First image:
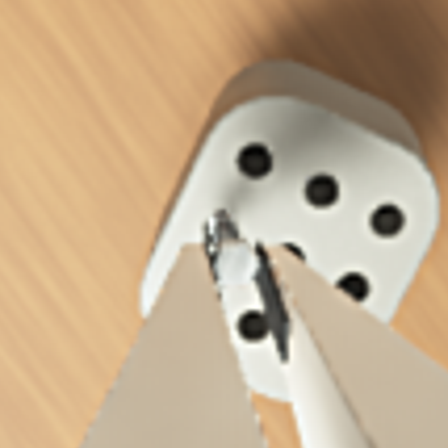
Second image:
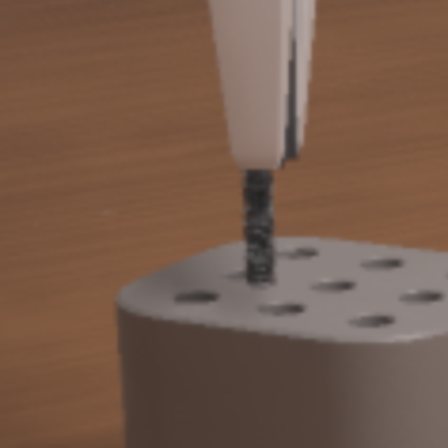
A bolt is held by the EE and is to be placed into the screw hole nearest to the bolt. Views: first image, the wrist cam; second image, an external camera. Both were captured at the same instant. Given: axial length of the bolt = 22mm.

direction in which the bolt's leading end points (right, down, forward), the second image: [0.01, 0.97, 0.23]
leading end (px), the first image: (222, 220)
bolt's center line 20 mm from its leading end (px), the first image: (234, 263)
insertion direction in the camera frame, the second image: [0.03, 0.94, 0.35]
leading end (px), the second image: (260, 285)

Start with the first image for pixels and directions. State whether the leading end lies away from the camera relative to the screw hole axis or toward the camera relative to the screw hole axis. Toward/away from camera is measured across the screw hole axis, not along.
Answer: toward

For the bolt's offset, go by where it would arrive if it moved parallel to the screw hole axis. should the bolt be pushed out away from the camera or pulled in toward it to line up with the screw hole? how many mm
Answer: pushed out away from the camera, 2.4 mm
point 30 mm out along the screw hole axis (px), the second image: (269, 58)
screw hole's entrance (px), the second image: (281, 308)
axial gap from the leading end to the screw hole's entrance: 2.8 mm

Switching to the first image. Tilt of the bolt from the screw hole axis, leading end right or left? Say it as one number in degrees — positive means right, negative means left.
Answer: -7

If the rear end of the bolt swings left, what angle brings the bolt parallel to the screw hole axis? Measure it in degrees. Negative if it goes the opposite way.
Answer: 7
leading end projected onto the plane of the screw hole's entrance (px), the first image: (223, 215)
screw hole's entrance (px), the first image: (221, 230)
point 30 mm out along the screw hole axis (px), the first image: (211, 297)
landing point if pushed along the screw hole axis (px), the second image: (261, 307)
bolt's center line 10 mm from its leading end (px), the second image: (258, 201)

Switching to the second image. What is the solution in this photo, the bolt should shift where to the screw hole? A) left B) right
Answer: B
